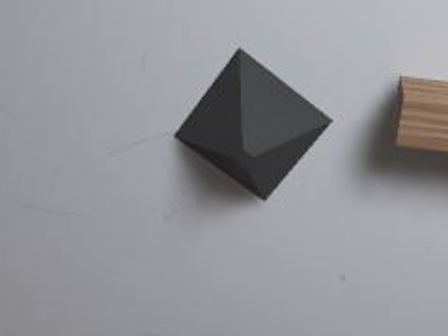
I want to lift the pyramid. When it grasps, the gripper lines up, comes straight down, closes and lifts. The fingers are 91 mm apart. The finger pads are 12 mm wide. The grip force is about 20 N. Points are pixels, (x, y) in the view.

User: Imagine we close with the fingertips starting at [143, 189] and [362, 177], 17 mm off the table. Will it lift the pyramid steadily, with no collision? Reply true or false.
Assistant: false
